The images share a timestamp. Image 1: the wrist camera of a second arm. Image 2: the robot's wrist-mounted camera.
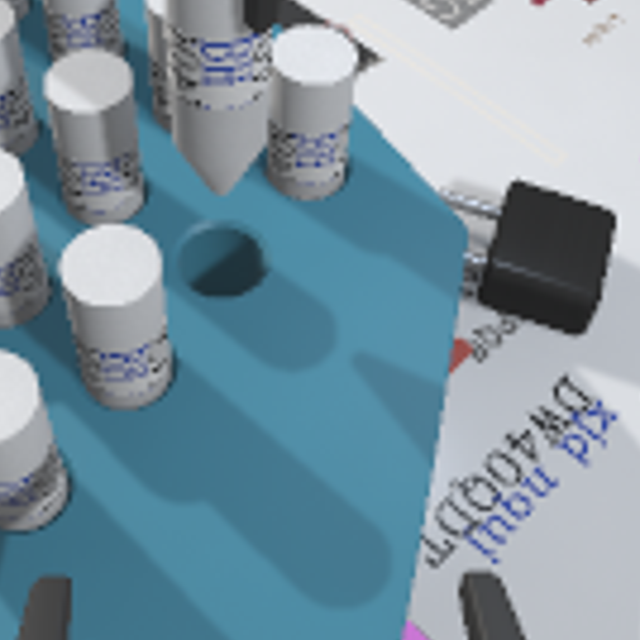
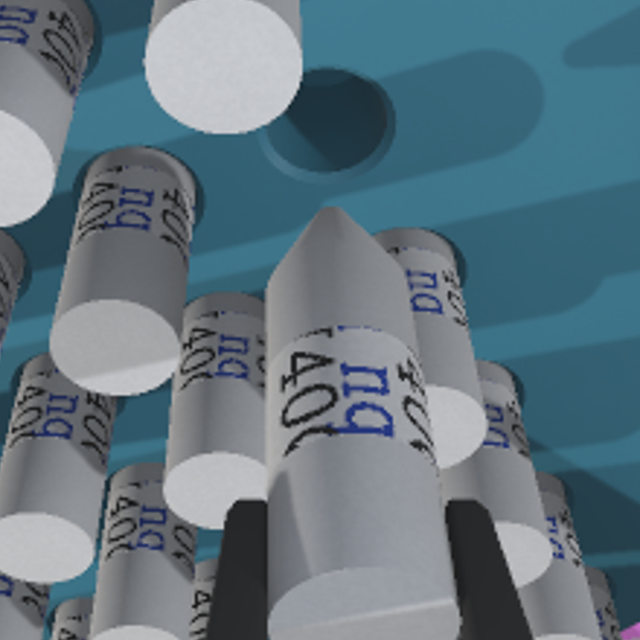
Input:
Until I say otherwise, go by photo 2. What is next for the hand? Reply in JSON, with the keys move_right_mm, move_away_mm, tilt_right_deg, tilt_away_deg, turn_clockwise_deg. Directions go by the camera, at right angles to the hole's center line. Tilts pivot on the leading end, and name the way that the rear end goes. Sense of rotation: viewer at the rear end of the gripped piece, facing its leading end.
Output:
{"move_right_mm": 0.3, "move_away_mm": 0.1, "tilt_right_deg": 0, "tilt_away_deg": 0, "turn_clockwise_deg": 0}
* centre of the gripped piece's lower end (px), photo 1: (220, 186)
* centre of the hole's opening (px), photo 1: (221, 258)
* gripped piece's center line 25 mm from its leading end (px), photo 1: (219, 106)
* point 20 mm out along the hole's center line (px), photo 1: (220, 204)
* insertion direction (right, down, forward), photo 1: [0.04, 0.54, 0.84]
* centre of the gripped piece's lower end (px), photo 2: (331, 219)
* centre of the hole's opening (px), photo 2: (326, 126)
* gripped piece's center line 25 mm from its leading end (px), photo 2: (340, 333)
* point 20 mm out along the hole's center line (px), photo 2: (331, 196)
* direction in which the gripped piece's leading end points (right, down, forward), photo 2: [0.00, -0.61, 0.79]
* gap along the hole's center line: 25.8 mm
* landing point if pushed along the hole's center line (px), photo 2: (324, 126)
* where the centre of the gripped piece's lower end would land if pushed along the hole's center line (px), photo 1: (221, 257)
